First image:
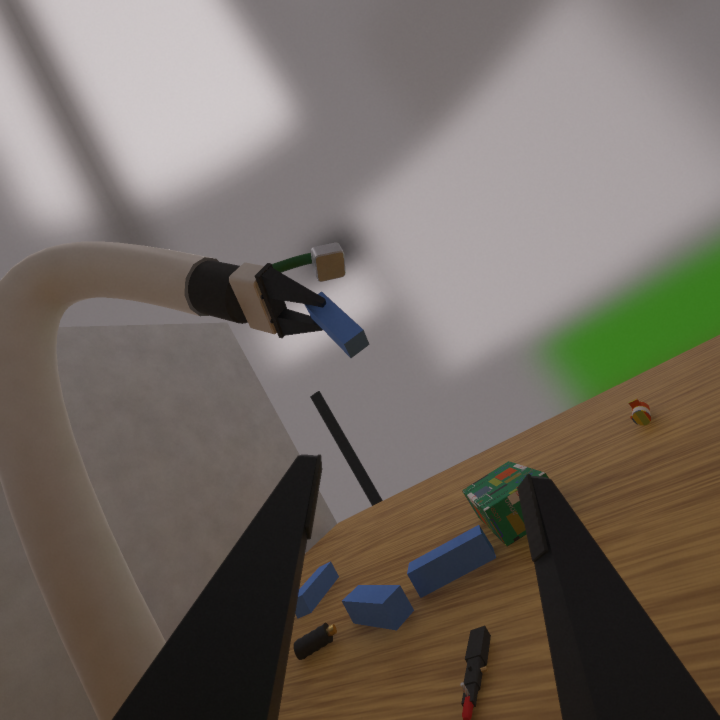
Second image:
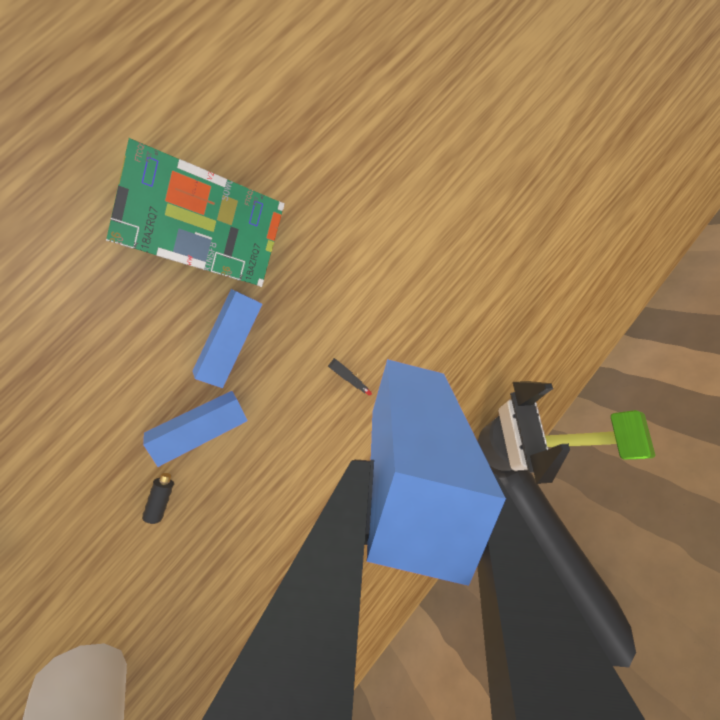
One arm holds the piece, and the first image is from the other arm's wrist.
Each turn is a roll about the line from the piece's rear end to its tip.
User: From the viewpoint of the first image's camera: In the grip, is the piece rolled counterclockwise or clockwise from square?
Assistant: Counterclockwise
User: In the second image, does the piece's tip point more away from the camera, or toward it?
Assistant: Away
